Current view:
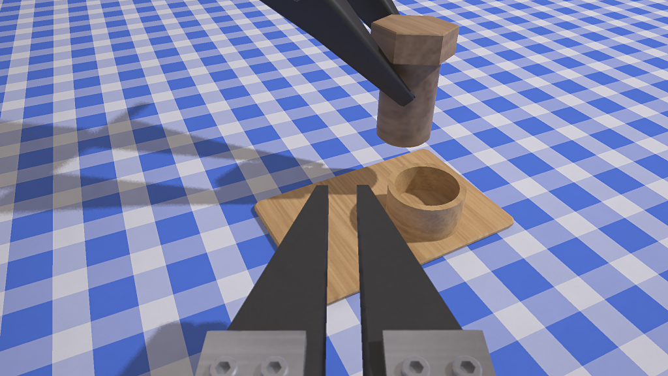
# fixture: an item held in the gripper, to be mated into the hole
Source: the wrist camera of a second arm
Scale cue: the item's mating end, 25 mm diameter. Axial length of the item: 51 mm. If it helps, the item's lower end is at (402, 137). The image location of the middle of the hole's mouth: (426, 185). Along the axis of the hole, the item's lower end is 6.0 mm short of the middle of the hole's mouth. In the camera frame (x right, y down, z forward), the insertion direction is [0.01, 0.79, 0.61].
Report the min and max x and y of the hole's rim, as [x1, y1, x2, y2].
[394, 166, 459, 205]
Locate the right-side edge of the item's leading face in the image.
(425, 139)
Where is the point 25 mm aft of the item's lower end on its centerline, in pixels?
(408, 85)
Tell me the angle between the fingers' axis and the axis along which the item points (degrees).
46
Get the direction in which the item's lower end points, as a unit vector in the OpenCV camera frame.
[-0.03, 0.84, 0.54]
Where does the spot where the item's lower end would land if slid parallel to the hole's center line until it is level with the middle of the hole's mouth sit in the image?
(401, 147)
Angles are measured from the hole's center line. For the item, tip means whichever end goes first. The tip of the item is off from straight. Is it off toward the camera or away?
toward
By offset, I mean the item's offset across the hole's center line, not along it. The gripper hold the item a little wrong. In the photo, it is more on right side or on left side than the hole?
Left side
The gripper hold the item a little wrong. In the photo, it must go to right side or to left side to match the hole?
Right side
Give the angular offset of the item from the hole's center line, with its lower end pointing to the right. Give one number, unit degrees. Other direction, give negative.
-1
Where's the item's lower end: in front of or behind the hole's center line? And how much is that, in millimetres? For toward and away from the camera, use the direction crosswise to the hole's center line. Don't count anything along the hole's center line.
27 mm behind
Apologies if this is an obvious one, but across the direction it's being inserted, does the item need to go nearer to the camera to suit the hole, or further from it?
nearer
